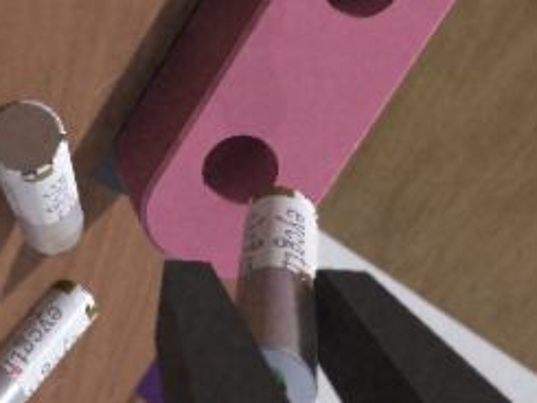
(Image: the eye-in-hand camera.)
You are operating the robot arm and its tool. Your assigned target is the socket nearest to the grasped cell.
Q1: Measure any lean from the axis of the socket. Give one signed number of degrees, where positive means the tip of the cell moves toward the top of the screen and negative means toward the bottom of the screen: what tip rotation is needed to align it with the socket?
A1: -2
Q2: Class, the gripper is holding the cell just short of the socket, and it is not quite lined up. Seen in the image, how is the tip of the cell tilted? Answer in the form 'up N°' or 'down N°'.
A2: up 2°
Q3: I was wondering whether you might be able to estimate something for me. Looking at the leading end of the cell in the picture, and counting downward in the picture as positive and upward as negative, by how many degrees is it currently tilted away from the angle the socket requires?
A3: -2°
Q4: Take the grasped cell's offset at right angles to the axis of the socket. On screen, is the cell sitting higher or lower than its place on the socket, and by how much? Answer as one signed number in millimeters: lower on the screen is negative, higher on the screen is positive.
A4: -1 mm
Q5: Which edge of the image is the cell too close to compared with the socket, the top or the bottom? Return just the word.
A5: bottom
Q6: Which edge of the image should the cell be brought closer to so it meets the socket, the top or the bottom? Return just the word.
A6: top
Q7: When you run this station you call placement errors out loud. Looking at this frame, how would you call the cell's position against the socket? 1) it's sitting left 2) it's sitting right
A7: 2
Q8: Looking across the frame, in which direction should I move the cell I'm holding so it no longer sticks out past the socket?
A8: To the left.
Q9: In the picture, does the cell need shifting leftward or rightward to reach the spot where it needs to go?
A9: It needs shifting leftward.
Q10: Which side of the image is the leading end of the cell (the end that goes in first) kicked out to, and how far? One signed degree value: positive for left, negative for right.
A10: -20°
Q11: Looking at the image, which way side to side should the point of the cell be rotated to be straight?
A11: Left
